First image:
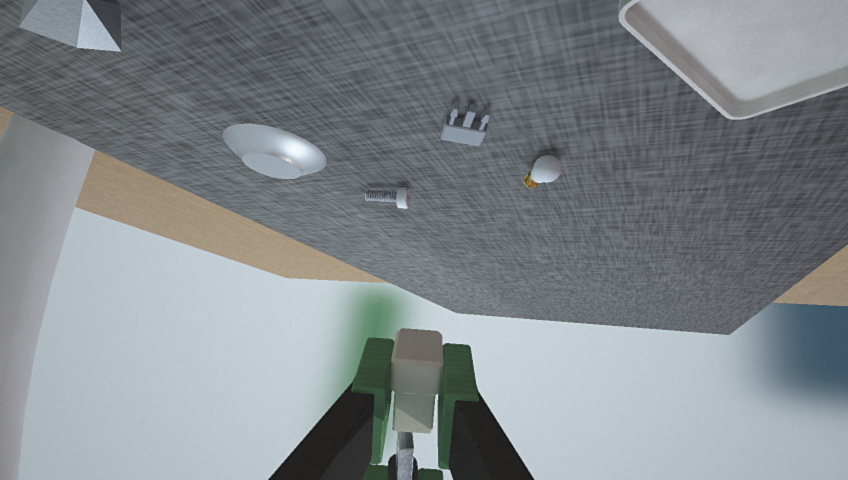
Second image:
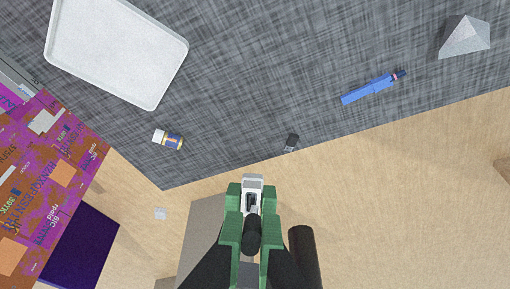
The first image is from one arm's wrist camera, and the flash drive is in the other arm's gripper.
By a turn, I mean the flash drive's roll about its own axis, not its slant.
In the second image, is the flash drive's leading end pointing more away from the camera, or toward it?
Away
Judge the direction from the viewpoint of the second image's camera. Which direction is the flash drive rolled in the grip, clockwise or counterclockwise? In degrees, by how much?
Clockwise, 7 deg
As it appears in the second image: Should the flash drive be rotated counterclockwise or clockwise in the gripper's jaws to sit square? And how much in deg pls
Counterclockwise, 7 deg
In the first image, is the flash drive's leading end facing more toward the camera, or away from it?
Toward
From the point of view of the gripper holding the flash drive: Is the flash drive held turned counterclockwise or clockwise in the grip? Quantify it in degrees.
Clockwise, 7 deg
